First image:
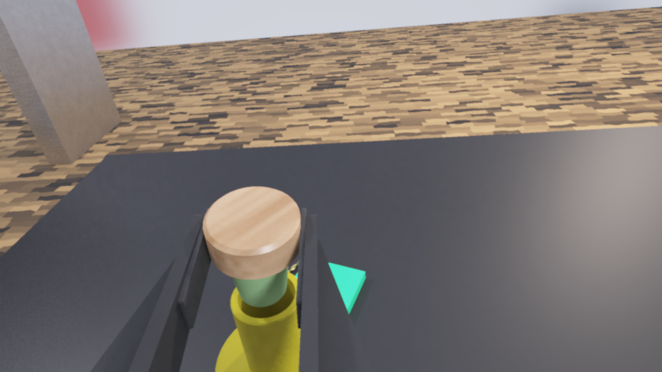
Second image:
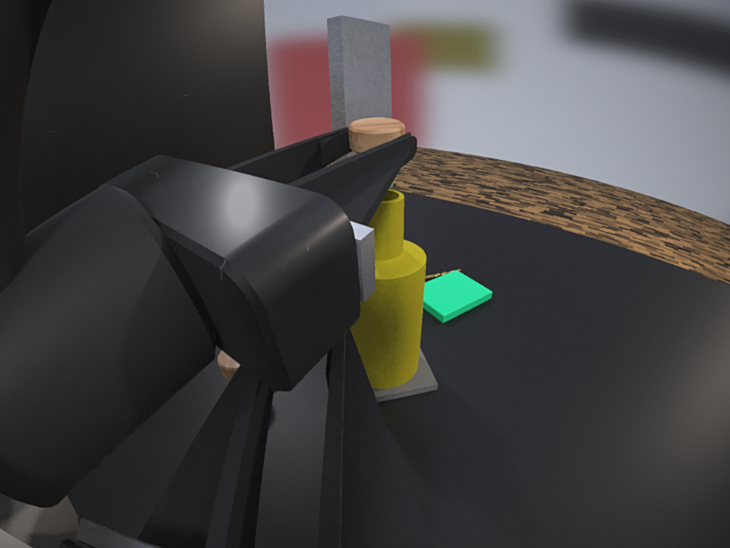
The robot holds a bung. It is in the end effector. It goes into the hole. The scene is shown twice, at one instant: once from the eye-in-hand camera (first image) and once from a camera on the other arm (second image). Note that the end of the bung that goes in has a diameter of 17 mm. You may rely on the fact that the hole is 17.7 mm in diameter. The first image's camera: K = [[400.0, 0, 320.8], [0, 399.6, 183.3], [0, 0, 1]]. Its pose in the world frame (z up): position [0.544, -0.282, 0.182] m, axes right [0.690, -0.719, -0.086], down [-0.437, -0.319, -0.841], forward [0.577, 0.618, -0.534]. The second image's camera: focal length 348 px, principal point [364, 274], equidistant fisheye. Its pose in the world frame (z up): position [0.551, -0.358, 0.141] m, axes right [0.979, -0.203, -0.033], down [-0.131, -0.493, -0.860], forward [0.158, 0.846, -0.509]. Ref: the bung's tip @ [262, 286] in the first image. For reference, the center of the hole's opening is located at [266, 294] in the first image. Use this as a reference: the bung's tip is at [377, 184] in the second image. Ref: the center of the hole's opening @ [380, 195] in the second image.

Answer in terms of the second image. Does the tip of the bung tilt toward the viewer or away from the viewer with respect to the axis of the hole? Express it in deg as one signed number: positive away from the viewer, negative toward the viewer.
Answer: 9
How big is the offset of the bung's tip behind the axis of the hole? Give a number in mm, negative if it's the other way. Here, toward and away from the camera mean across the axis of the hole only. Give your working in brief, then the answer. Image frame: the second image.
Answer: The second image: tip at [377, 184], hole at [380, 195]
The first image: tip at [262, 286], hole at [266, 294]
Let g be the gap along the axis, d the offset away from the second image's camera, and s the offset to the right in the second image
s ≈ -1.1 mm
In the second image it looks 5.1 mm out along the axis: 0.95 g + 0.3 d = 5.1
In the first image it looks 2.6 mm out along the axis: 0.69 g + 0.69 d + 0.2 s = 2.6
Solving: g = 6.0 mm, d = -1.9 mm
=> -1.9
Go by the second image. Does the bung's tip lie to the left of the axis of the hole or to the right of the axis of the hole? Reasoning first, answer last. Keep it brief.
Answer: Tip at [377, 184], hole at [380, 195]
Gap along the axis ≈ 5.9 mm
Pushed straight in, it lands at [378, 196]
Its miss has a component of 2.3 px to the left
Scale that way ≈ 2.15 px/mm
Offset = 2.3 / 2.15 = 1.1 mm
=> left
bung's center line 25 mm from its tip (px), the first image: [253, 226]
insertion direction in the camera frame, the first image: [0.09, 0.84, 0.53]
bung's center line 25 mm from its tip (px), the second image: [376, 132]
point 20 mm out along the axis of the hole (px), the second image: [379, 153]
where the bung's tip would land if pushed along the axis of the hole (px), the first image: [266, 300]
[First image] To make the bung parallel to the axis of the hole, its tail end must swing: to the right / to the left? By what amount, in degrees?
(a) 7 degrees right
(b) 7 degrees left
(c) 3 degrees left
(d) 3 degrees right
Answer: c
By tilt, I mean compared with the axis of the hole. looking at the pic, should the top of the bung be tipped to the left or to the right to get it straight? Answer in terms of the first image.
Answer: left
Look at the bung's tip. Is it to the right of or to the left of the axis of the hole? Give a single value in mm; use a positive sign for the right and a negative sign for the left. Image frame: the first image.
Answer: -0.5
